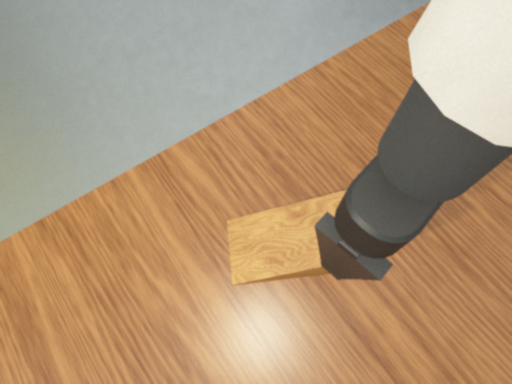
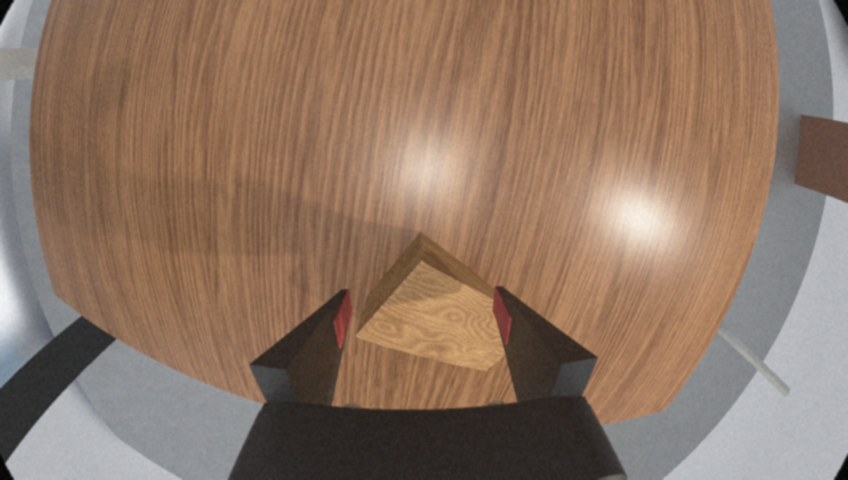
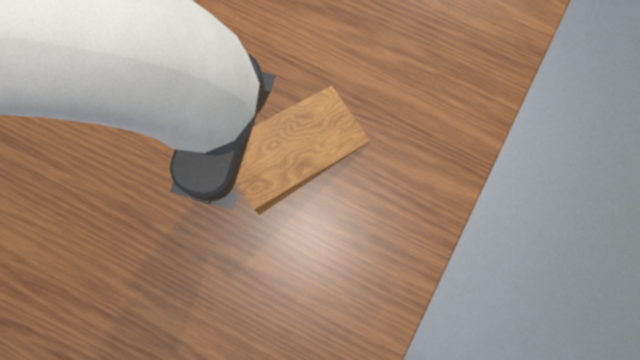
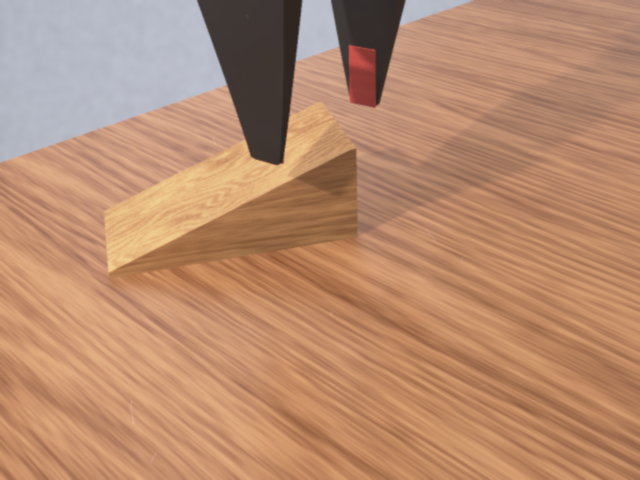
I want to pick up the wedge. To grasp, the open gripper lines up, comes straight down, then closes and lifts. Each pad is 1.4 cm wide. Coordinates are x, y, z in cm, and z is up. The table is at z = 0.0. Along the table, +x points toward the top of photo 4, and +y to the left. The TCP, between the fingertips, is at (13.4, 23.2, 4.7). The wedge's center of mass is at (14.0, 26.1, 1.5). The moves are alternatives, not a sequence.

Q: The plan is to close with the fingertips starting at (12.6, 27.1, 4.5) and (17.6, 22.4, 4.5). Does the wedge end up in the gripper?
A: No

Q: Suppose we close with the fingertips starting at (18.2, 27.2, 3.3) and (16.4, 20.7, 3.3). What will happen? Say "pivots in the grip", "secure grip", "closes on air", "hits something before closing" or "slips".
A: slips
